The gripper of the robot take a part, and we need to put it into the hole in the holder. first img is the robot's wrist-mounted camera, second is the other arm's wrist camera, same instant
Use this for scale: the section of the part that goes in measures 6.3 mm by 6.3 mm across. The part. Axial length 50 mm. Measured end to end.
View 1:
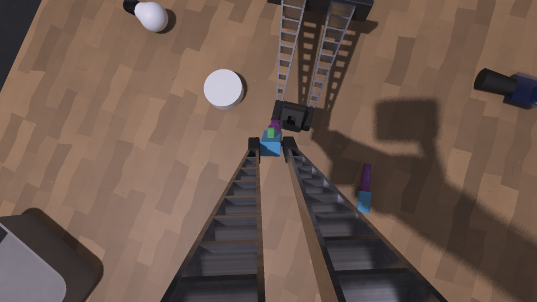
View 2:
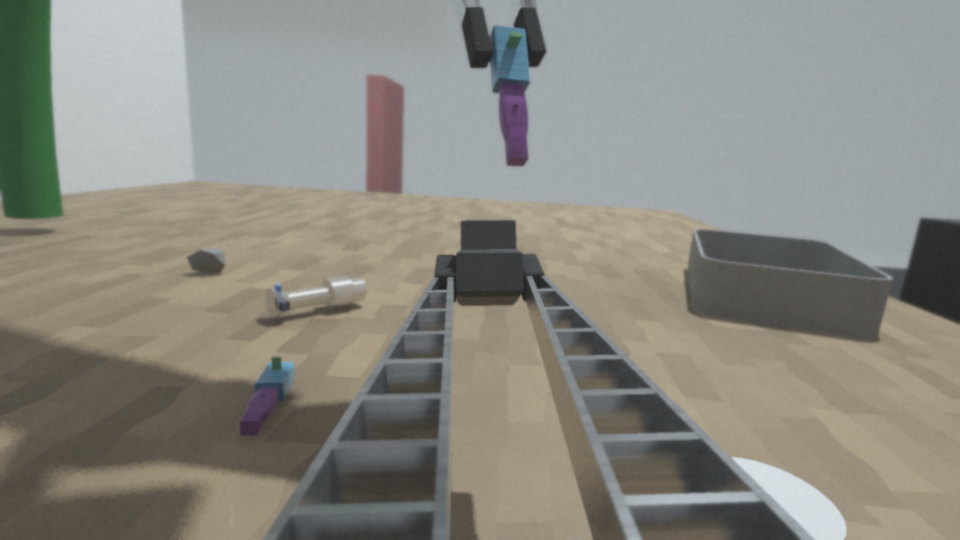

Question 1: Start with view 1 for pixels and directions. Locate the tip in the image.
(275, 123)
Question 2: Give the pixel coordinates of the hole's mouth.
(291, 120)
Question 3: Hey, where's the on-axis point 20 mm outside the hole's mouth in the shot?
(290, 127)
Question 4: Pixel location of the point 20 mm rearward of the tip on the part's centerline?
(273, 132)
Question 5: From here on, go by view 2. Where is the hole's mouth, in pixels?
(486, 228)
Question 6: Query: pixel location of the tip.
(517, 162)
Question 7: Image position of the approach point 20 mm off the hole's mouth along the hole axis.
(485, 170)
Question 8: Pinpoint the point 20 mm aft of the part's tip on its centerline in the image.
(512, 108)
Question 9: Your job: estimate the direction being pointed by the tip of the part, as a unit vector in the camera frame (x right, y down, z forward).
[0.06, 0.96, -0.26]
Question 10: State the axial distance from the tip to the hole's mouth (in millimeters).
22.5 mm
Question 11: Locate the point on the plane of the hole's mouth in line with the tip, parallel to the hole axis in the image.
(520, 227)
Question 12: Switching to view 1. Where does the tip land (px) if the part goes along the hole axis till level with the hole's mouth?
(278, 116)
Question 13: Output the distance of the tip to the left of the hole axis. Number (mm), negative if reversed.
+10.4
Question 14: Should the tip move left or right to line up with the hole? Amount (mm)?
Right, 10.4 mm
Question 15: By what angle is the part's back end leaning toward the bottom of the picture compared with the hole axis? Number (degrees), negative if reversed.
+2
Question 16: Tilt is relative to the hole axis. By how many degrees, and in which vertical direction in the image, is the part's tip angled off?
2° up
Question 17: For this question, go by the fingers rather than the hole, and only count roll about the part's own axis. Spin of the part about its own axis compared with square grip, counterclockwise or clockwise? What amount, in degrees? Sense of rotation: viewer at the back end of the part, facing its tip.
Hard to tell from this view: somewhere between 9° clockwise and 21° counterclockwise. I'd look again from closer, or from another side.
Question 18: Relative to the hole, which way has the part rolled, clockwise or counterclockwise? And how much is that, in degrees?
Unclear from this view: probably between 15° clockwise and 15° counterclockwise. I'd look again from closer, or from another side.
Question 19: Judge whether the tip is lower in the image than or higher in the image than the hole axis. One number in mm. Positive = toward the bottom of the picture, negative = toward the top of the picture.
-2.7
